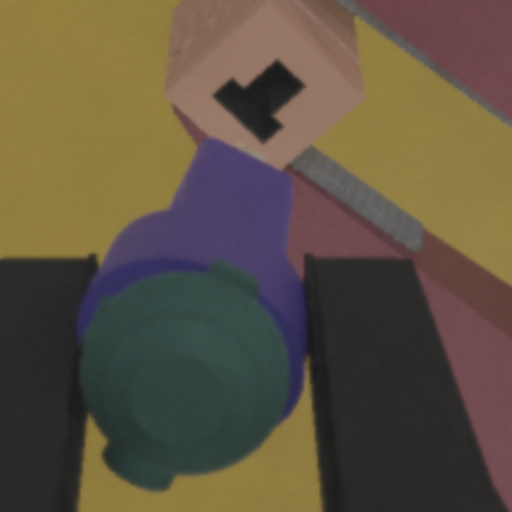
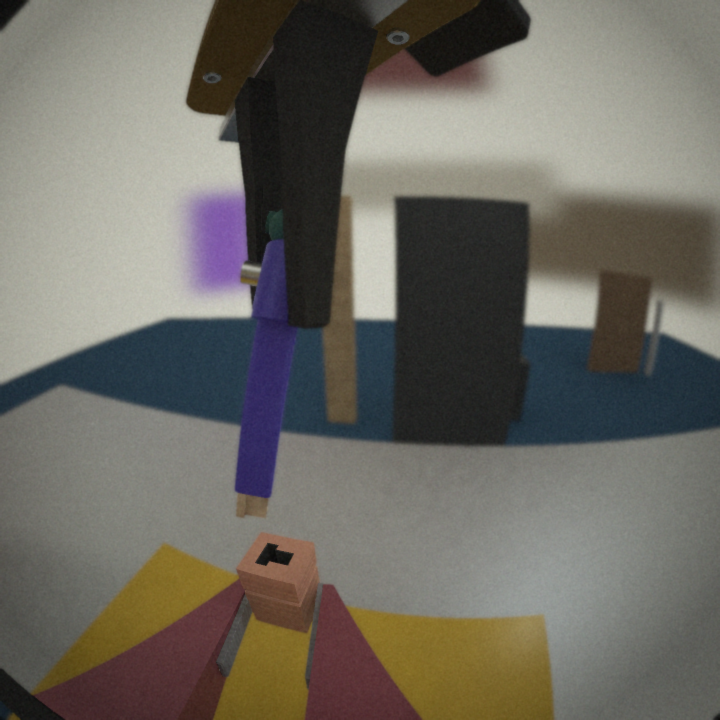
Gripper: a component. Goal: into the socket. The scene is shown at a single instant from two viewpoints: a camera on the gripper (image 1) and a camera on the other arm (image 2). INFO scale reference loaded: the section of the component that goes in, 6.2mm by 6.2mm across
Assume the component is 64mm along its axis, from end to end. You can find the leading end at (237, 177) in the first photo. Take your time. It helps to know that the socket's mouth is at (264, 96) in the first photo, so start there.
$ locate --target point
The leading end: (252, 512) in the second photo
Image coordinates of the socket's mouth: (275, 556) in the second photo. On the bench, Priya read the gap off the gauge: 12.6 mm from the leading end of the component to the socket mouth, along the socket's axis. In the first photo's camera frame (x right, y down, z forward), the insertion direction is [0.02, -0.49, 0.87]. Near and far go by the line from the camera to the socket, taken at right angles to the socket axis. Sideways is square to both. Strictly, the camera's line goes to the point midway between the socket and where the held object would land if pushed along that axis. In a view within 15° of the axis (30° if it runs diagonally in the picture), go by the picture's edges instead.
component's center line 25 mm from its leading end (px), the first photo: (220, 240)
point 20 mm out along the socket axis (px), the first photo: (265, 191)
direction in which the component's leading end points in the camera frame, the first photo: [0.07, -0.24, 0.97]
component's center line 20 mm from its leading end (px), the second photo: (262, 426)
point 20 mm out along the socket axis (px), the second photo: (261, 488)
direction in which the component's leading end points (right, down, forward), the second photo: [-0.18, 0.98, -0.04]
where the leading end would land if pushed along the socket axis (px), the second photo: (262, 552)
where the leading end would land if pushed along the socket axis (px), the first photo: (238, 118)
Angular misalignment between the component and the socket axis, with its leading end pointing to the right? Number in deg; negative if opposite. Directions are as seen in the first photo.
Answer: 3
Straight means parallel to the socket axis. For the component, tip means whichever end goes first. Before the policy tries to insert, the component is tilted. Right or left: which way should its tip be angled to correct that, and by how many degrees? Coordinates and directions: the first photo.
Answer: Left, 3 degrees
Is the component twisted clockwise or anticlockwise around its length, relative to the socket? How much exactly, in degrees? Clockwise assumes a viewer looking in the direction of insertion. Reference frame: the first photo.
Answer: 20° anticlockwise
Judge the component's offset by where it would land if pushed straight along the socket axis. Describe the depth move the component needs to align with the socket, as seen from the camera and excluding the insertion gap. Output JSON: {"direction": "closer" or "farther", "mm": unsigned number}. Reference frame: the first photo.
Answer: {"direction": "closer", "mm": 2}
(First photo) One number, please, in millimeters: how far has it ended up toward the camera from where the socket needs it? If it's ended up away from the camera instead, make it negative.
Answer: -2 mm
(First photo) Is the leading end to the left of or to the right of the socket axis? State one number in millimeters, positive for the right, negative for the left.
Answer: -3
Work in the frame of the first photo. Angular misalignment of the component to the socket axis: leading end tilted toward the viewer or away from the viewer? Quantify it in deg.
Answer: 16° away
